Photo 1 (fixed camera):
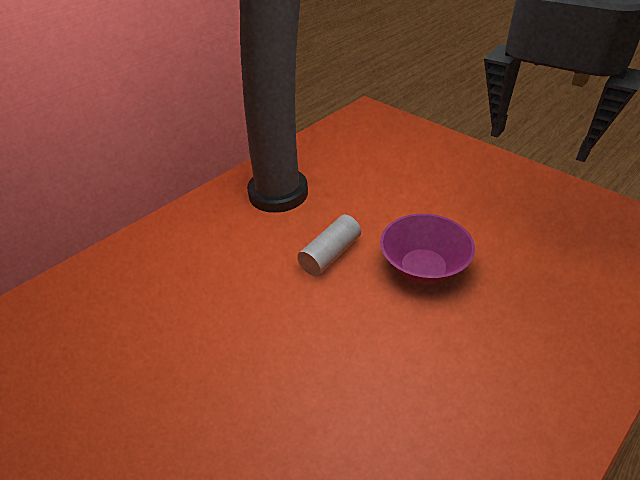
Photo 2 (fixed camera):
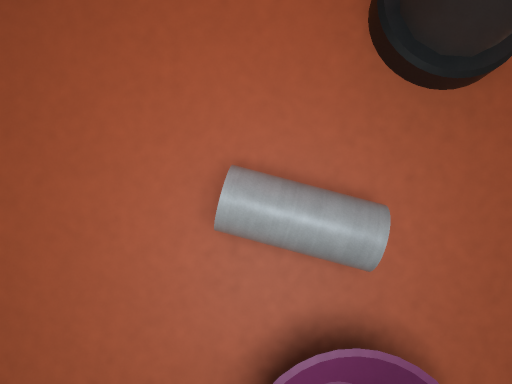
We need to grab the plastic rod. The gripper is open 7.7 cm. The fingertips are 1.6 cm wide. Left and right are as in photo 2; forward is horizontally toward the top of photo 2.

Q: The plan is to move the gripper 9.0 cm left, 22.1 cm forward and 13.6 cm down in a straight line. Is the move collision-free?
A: Yes
